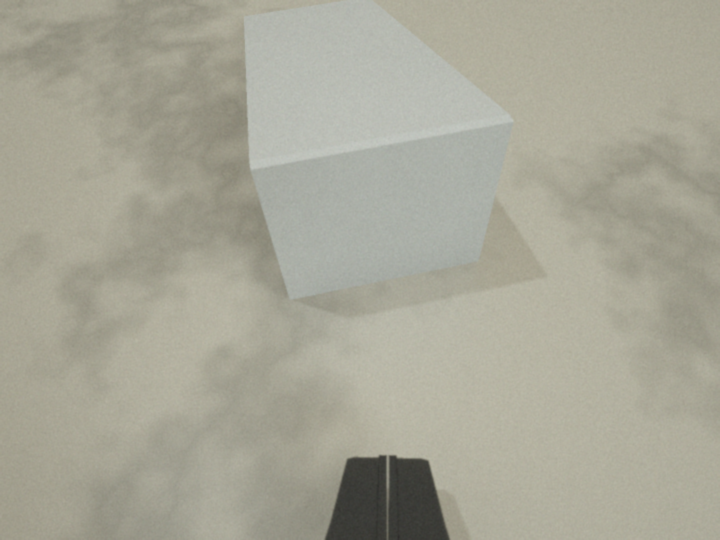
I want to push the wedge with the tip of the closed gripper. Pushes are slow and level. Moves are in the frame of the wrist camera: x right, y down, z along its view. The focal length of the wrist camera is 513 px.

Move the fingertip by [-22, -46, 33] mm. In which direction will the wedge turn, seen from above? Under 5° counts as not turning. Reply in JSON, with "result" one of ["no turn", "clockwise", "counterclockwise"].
{"result": "clockwise"}

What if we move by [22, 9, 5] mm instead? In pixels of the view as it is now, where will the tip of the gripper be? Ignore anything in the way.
[512, 512]

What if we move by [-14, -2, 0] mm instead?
[302, 459]
